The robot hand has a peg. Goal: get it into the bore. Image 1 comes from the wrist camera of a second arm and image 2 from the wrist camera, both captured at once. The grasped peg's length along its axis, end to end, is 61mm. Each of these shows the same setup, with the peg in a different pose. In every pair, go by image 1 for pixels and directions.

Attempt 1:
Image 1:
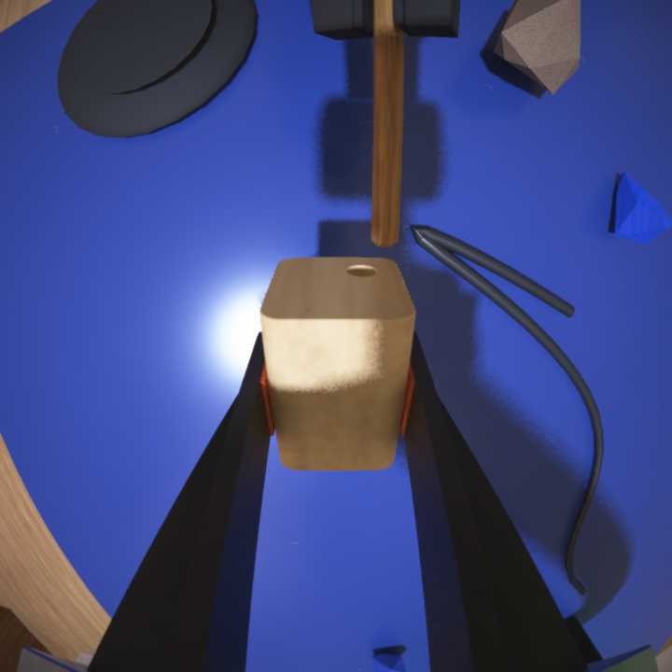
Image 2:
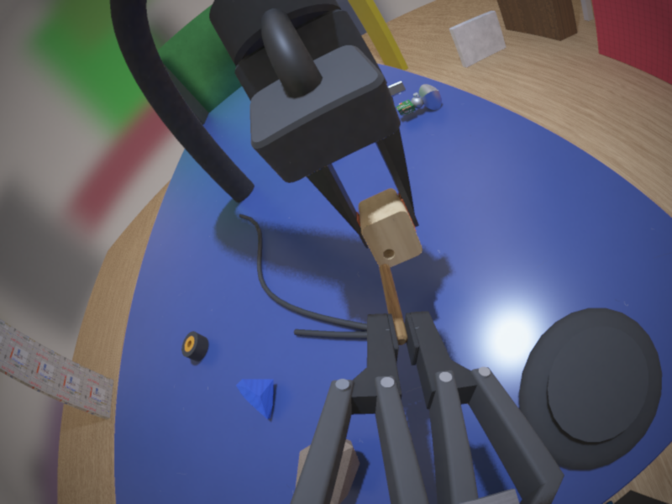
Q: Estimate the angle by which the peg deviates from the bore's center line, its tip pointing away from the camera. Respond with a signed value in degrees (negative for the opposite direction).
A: 0
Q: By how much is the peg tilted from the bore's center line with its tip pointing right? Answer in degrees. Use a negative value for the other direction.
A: 0
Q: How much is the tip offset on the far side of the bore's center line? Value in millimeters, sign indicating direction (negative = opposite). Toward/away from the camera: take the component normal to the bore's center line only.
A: +4.7
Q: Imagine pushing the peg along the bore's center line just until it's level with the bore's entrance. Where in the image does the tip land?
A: [383, 264]

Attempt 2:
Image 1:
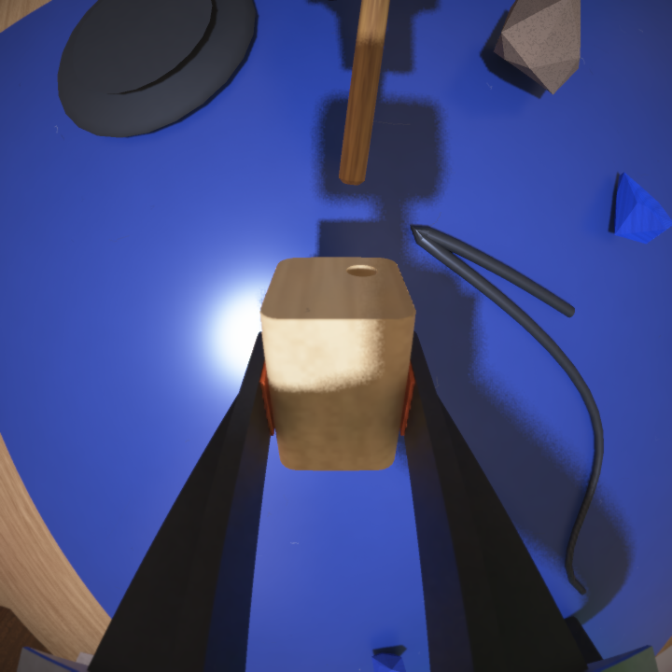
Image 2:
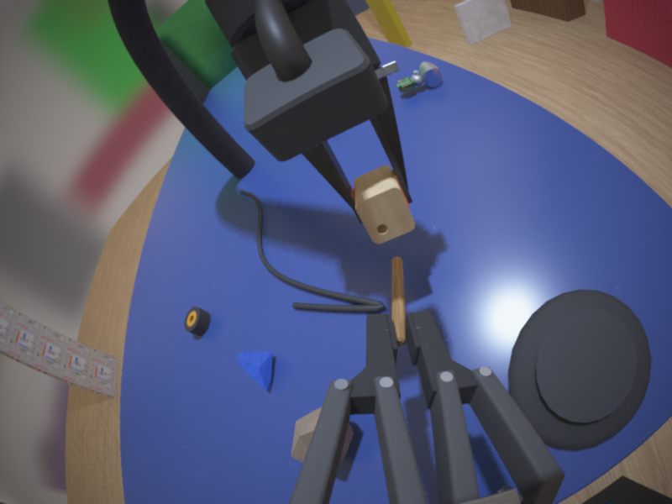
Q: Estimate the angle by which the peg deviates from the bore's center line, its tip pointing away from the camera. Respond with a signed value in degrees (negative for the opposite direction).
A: +1
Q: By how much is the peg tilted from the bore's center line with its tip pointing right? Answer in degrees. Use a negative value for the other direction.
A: -7
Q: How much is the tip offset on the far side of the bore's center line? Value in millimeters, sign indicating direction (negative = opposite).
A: +12.2
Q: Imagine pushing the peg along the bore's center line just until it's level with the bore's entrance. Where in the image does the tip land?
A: [350, 253]

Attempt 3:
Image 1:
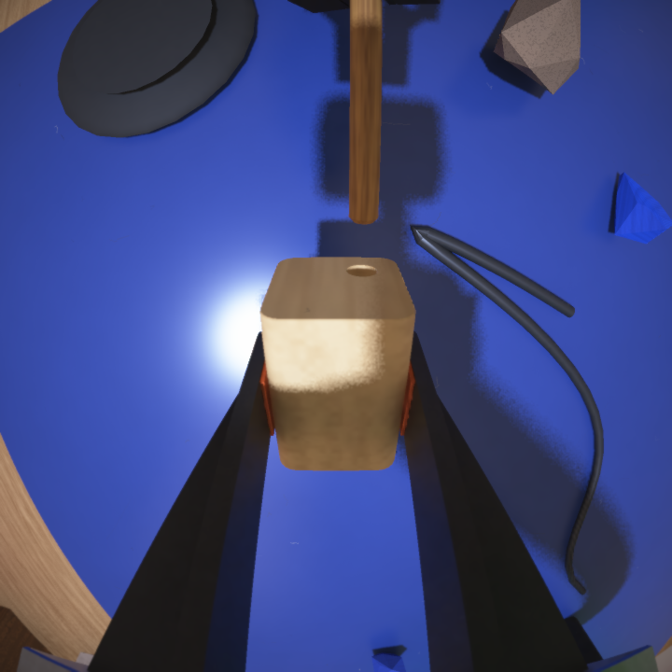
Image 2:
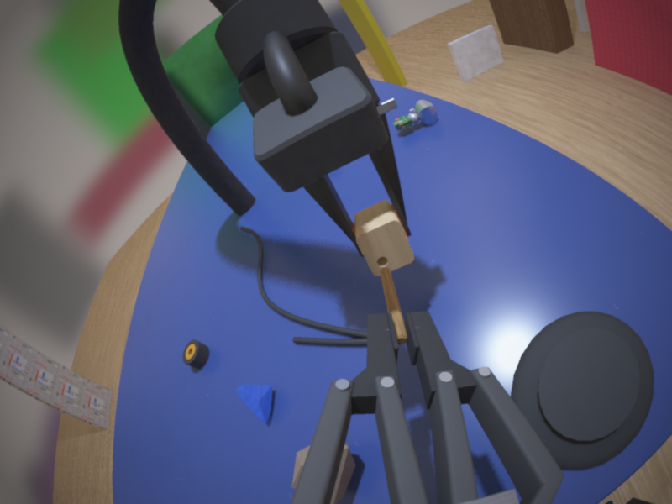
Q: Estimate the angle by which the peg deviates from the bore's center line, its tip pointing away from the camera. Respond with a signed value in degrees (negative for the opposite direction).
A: 0
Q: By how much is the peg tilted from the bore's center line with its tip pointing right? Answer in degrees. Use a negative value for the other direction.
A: 0
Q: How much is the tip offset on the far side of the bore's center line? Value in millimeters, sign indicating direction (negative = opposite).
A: 0.0
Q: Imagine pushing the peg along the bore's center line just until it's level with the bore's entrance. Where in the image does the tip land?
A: [361, 270]

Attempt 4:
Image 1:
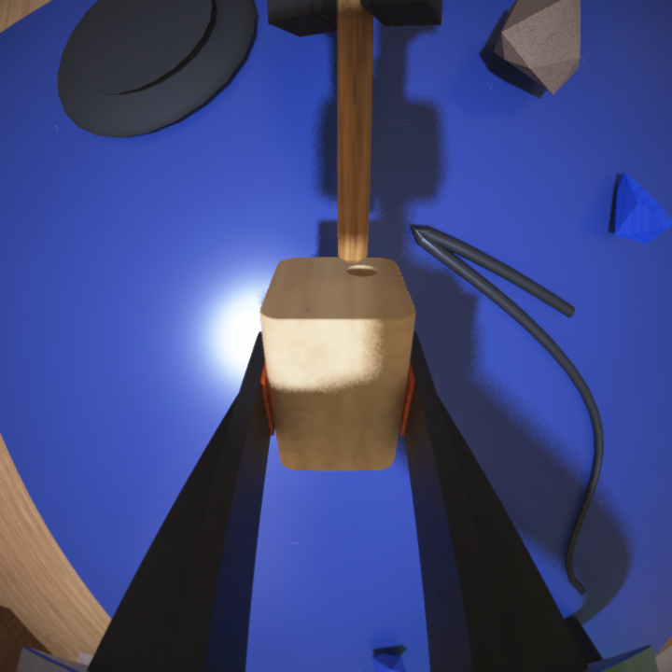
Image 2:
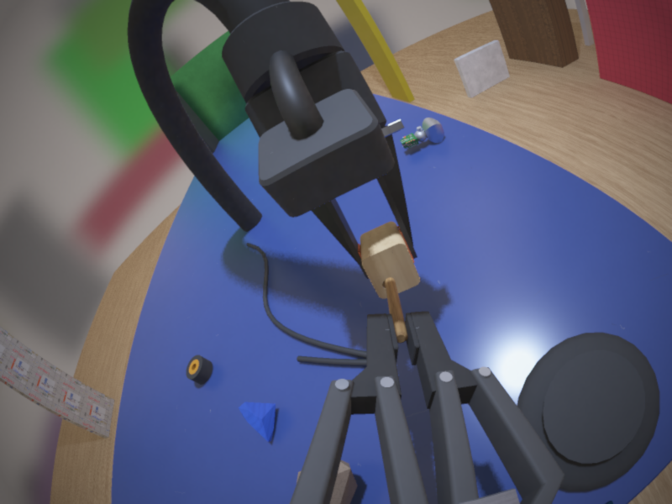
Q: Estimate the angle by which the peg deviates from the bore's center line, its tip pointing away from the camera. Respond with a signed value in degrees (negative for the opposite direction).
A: +6
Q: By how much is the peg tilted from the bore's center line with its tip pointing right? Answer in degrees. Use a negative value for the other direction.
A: 0
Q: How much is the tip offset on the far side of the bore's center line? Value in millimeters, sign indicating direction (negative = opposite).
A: -4.0
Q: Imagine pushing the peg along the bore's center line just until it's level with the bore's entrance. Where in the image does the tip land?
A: [352, 276]

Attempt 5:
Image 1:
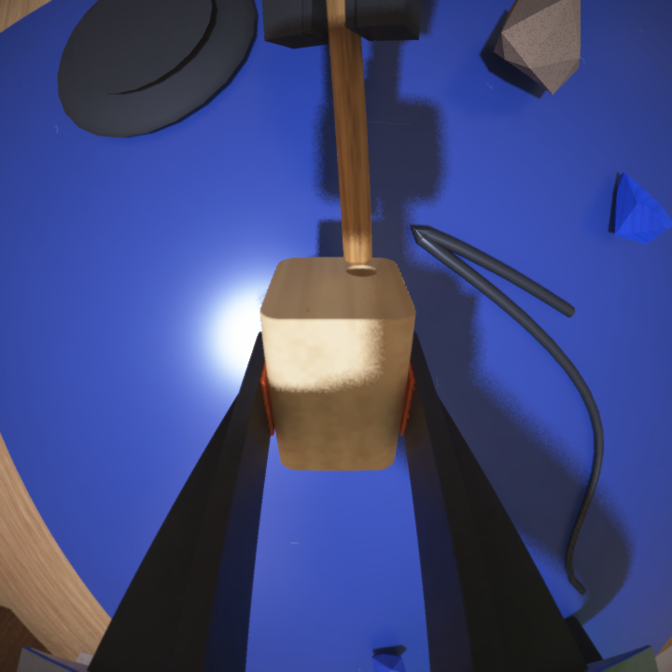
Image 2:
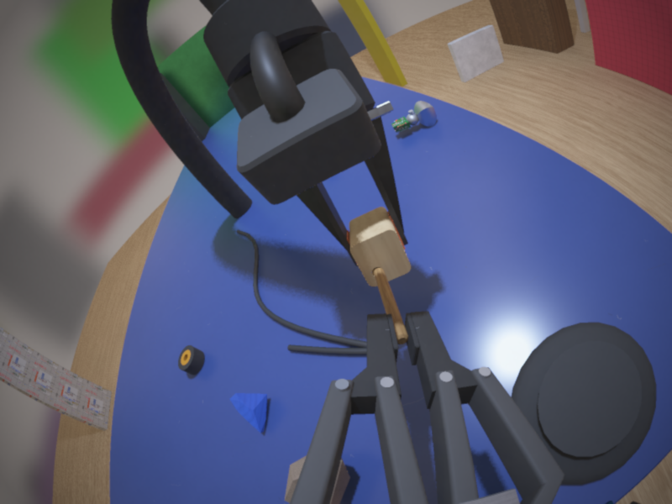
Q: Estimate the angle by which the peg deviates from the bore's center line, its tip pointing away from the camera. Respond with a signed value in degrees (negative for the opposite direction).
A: -1
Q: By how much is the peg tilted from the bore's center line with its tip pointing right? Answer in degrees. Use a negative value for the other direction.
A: +4
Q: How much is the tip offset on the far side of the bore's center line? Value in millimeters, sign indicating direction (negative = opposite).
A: -1.7
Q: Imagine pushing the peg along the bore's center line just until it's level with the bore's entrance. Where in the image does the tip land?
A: [358, 273]
